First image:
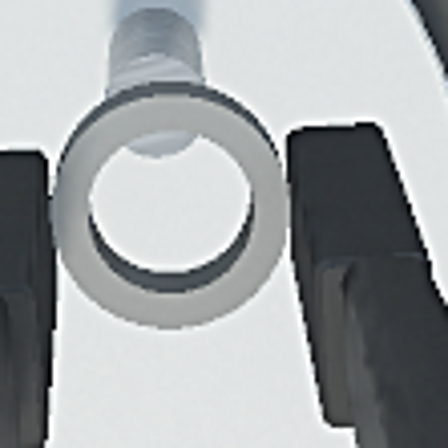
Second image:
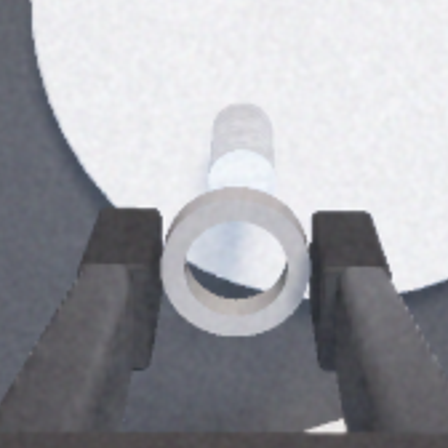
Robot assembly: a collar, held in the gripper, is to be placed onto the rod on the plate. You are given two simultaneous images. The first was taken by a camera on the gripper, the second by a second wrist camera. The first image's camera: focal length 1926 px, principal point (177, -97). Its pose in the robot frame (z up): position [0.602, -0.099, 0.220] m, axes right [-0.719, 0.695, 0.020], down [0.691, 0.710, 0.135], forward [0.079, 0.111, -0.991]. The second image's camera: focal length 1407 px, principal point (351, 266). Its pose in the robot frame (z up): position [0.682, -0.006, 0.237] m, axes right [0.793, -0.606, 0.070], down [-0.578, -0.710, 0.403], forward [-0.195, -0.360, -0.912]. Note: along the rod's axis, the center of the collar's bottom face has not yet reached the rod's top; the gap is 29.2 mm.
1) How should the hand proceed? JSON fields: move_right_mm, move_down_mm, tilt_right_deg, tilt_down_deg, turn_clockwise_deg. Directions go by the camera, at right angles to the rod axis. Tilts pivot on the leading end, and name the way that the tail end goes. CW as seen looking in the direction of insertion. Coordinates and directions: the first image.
{"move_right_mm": -0.8, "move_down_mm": -0.4, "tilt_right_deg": 0, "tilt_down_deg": 0, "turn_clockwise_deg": 0}
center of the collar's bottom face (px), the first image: (169, 193)
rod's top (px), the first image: (156, 106)
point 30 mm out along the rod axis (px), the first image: (160, 191)
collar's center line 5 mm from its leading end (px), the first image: (170, 211)
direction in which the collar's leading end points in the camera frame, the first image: [-0.02, -0.14, 0.99]
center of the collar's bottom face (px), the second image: (236, 253)
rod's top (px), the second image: (242, 182)
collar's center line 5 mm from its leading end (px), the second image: (236, 268)
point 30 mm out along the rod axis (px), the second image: (242, 259)
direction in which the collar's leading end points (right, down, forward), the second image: [-0.07, -0.40, 0.92]
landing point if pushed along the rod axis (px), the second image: (237, 179)
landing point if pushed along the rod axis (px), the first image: (165, 110)
